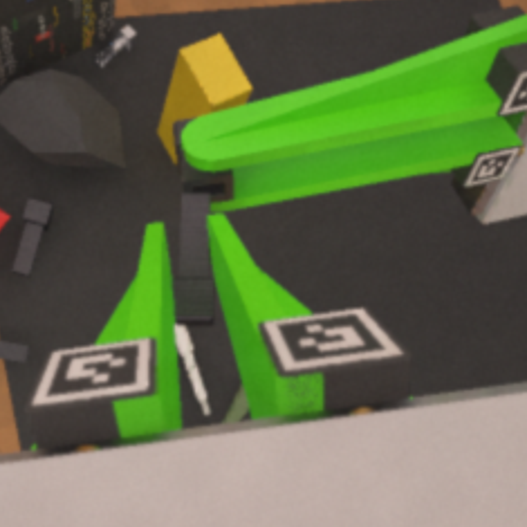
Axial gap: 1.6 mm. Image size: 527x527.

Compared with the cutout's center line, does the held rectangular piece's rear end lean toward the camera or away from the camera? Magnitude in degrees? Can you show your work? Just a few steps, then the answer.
If it were straight, the held rectangular piece would be seen about 47° from end-on
It's seen about 65° from end-on
Its rear end leans 65 - 47 = 18° away from the camera, so its tip points toward the camera
So: Away, 18°

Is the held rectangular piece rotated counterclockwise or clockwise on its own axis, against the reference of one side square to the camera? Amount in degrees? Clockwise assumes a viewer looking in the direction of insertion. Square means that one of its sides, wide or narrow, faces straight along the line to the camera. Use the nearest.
Counterclockwise, 4°

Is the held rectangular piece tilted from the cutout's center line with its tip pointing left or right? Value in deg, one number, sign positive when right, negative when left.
8
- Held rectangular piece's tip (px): x=196, y=196
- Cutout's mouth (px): x=209, y=191
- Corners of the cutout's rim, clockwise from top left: x=193, y=187, x=223, y=183, x=223, y=194, x=195, y=198
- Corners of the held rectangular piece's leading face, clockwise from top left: x=182, y=193, x=210, y=193, x=210, y=199, x=183, y=199
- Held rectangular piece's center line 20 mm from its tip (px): x=194, y=250
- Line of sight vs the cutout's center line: 46°
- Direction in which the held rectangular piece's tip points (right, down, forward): [0.03, -0.98, 0.19]
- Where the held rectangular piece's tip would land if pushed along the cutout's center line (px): x=196, y=193
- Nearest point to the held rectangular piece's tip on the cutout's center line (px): x=209, y=194
